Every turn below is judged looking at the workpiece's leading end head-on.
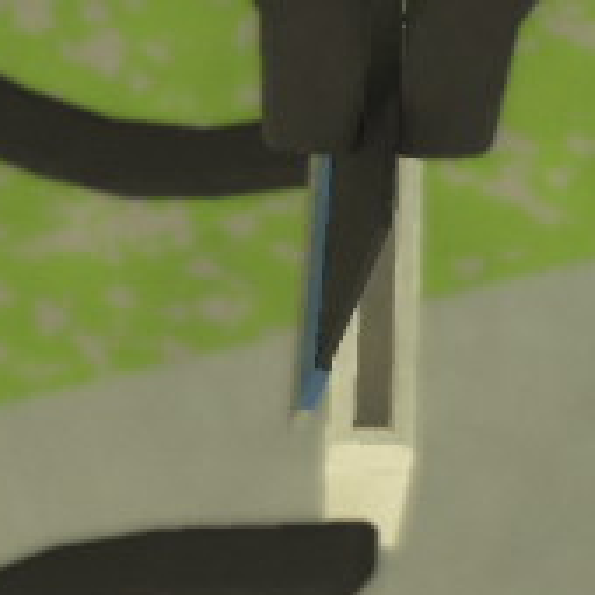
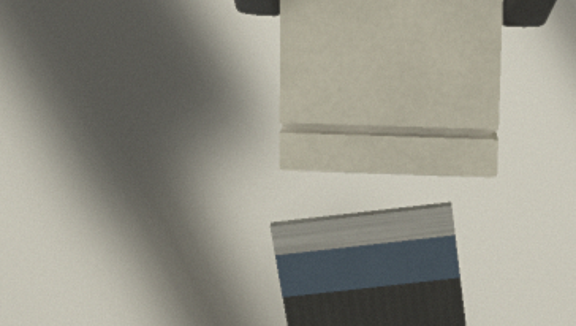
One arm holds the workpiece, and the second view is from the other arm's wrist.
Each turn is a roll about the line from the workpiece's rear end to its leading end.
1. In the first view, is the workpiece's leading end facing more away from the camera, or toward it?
Away
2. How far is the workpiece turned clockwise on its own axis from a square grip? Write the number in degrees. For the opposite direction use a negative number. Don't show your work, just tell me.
-2
